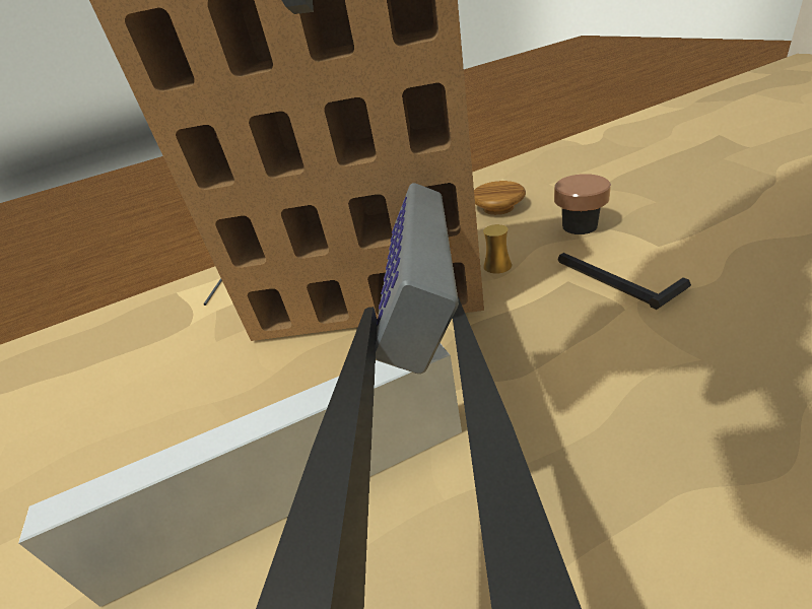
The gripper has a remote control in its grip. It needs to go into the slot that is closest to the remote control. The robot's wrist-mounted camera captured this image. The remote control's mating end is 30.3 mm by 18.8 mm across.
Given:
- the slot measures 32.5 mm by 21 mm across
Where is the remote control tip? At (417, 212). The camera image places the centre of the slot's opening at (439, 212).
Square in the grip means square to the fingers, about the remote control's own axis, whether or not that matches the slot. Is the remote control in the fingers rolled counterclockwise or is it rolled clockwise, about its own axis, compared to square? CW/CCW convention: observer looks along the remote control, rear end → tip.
clockwise
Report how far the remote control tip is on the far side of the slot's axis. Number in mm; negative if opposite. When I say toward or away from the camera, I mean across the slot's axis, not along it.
-2.4
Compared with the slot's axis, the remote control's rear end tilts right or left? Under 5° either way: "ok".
ok
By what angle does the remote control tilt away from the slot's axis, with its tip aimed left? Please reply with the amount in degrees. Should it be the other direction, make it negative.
-0.8
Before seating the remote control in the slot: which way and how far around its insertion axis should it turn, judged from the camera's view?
counterclockwise 30.1°
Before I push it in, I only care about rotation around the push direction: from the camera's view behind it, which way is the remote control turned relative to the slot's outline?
Clockwise
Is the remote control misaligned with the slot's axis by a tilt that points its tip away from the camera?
yes
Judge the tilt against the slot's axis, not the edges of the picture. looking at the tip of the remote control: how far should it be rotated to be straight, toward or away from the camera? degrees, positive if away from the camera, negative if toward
-9.0°
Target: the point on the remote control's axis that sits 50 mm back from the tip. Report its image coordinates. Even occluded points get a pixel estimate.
(416, 243)
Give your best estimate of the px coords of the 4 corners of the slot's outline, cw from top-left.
(416, 187), (455, 181), (461, 235), (425, 240)
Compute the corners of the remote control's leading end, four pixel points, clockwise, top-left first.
(412, 183), (440, 194), (421, 240), (394, 230)
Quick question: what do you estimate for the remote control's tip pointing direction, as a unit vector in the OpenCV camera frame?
[0.03, -0.45, 0.89]
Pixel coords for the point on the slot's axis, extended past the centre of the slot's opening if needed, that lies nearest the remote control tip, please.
(439, 214)
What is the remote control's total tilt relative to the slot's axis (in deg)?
9.0°
